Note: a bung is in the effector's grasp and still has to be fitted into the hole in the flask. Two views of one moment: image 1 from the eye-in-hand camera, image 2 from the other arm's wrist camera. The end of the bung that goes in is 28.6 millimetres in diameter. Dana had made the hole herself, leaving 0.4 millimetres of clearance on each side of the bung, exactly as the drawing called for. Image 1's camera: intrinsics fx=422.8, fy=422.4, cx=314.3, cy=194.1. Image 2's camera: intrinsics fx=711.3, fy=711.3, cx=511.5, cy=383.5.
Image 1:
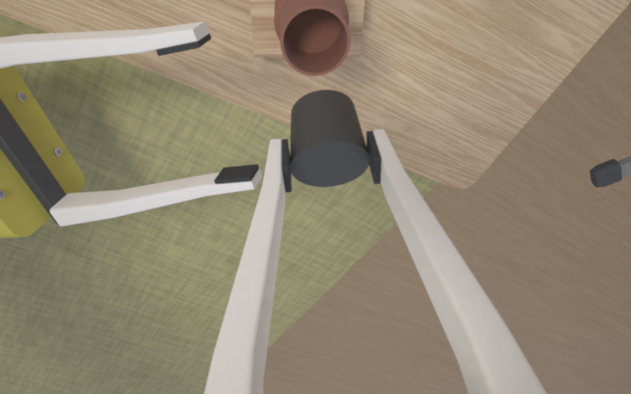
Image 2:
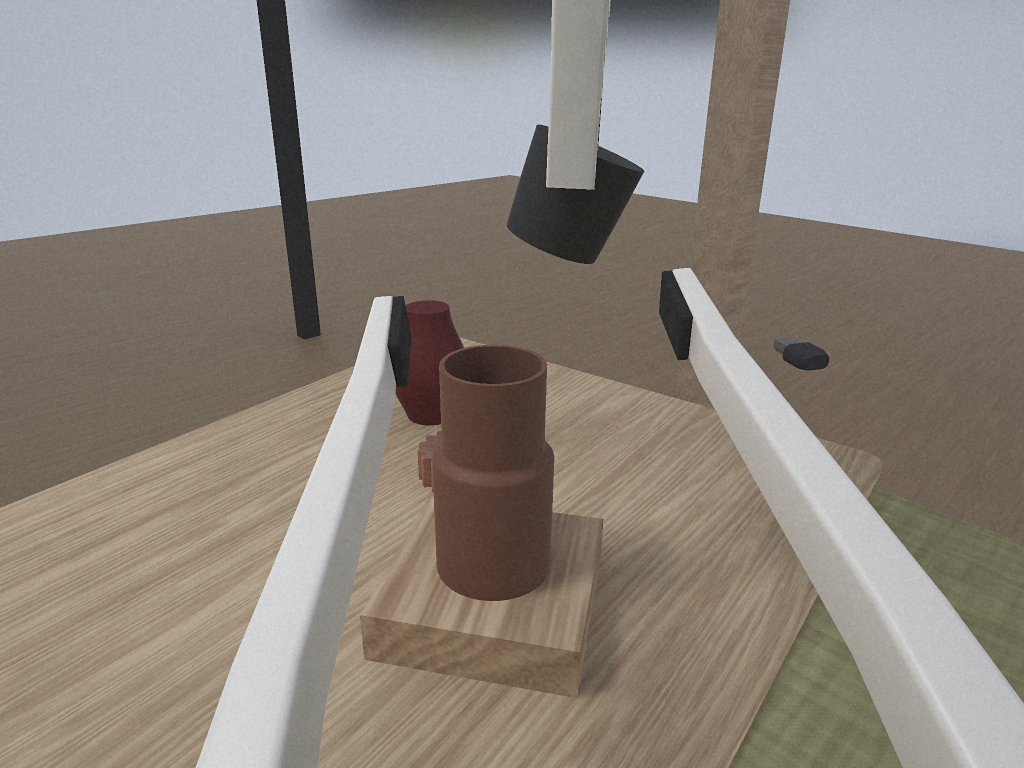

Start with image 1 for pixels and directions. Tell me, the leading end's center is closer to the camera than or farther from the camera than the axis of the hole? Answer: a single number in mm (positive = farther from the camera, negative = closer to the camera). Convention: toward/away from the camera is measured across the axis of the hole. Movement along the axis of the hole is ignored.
16.1
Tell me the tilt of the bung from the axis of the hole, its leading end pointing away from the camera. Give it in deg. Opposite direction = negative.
-21
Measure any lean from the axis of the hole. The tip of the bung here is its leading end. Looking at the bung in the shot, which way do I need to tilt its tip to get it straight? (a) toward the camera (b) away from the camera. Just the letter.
b
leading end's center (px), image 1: (322, 112)
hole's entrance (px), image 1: (315, 42)
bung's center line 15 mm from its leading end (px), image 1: (326, 141)
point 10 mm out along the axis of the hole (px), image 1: (316, 50)
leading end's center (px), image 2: (551, 242)
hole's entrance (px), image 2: (493, 363)
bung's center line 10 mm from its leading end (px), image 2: (565, 207)
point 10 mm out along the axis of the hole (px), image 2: (493, 332)
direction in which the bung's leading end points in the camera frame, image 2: [-0.36, 0.84, 0.41]
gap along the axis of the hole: 37.2 mm
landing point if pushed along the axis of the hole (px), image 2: (547, 367)
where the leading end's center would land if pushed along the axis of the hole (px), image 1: (317, 76)
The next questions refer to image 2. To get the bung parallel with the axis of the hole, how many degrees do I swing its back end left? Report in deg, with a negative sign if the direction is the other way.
21
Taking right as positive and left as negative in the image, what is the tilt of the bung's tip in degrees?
-21°
